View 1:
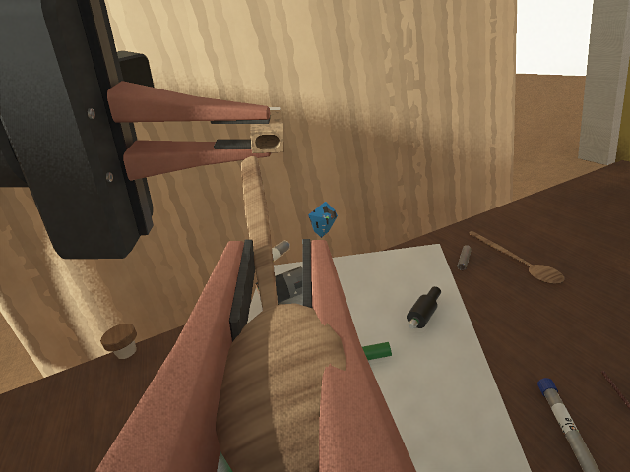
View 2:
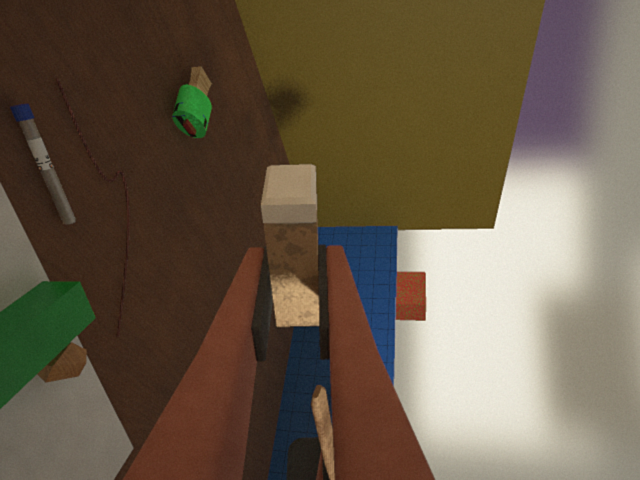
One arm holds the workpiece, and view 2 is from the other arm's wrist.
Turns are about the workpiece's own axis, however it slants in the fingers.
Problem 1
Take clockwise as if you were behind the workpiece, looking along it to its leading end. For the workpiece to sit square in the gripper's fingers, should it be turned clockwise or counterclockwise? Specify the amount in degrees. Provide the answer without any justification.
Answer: Clockwise, 22°
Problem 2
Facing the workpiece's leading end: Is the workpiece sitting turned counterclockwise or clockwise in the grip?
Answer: Clockwise
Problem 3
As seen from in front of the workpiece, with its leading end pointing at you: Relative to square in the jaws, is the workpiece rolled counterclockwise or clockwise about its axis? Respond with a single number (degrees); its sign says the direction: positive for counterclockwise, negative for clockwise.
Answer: -22
